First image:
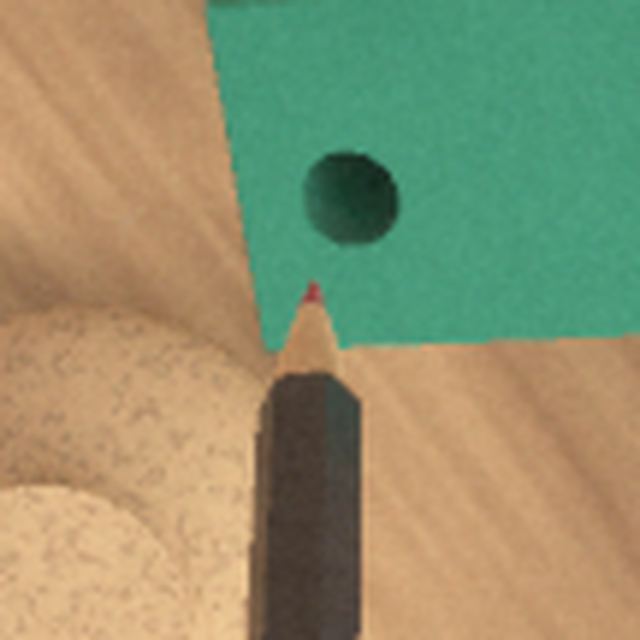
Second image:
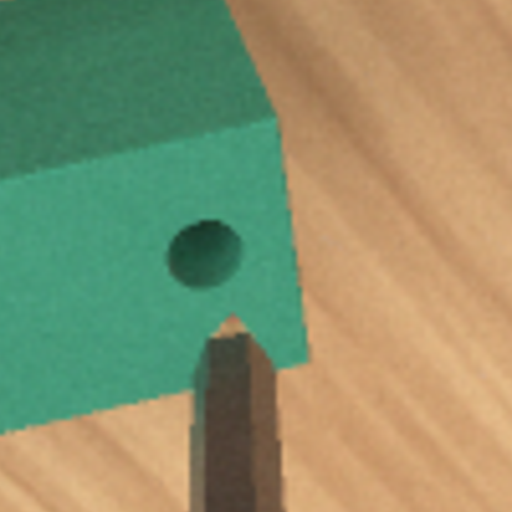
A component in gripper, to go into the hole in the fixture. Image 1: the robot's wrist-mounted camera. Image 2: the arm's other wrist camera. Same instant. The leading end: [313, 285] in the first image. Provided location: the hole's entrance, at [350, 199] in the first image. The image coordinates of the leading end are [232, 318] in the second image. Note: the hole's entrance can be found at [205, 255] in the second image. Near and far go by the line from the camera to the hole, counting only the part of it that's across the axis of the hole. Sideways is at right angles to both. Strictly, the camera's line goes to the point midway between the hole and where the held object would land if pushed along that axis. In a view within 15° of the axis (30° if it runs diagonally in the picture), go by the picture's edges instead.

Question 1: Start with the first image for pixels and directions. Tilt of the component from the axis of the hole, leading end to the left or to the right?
Left
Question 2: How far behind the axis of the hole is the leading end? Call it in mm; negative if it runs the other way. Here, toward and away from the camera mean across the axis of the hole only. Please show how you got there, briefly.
The first image: leading end at [313, 285], hole at [350, 199]
The second image: leading end at [232, 318], hole at [205, 255]
Let g be the gap along the axis, d the offset away from the first image's camera, and s the offset to the right in the first image
s ≈ 0.4 mm
In the first image it looks 7.3 mm out along the axis: 0.42 g + 0.91 d = 7.3
In the second image it looks 6.9 mm out along the axis: 0.53 g - 0.64 d - 0.56 s = 6.9
Solving: g = 14.9 mm, d = 1.2 mm
Answer: 1.2
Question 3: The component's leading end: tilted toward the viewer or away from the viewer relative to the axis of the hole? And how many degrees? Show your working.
Leading end at [313, 285]
30 mm back along its center line: [304, 551]
If it were straight, that would be at [223, 467]
The difference has a component of 48.4 px away from the viewer
At about 12.09 px/mm, that's 48.4 / 12.09 = 4.0 mm
Its back end leans asin(4.0 / 30) = 8° that way, so its leading end points toward the viewer
Answer: Toward, 8°
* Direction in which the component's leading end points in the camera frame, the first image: [0.00, -0.74, 0.67]
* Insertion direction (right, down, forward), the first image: [0.18, -0.56, 0.81]
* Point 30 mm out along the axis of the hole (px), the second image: [260, 413]
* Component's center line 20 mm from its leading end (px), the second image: [233, 389]
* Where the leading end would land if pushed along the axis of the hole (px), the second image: [206, 245]
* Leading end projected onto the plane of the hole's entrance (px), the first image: [349, 212]
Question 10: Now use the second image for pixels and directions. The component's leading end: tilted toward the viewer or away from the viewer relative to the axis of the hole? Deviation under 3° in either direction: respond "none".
Away
